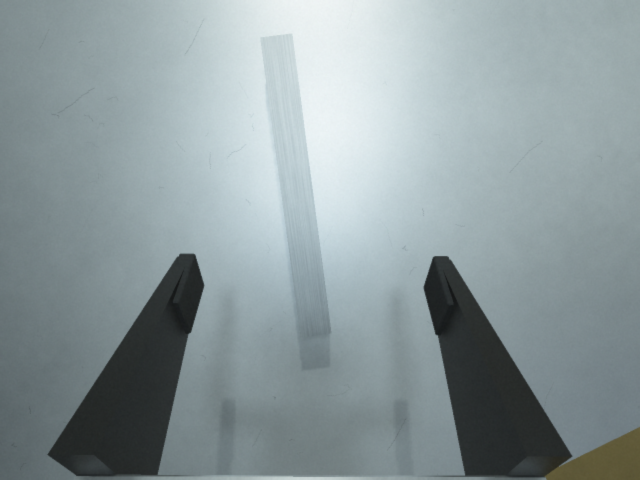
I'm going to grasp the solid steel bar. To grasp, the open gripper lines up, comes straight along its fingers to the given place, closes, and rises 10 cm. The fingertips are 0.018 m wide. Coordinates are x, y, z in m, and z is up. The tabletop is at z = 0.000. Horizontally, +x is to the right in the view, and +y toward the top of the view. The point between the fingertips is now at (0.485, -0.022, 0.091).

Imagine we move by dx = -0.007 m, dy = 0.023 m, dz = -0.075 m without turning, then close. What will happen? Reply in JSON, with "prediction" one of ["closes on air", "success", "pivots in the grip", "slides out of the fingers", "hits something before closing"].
{"prediction": "success"}

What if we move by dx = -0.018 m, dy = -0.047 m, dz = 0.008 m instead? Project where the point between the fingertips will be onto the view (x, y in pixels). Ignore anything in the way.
(270, 385)

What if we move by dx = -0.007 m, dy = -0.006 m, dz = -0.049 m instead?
(302, 269)

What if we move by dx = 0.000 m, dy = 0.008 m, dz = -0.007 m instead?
(314, 252)

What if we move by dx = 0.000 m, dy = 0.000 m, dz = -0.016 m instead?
(314, 266)
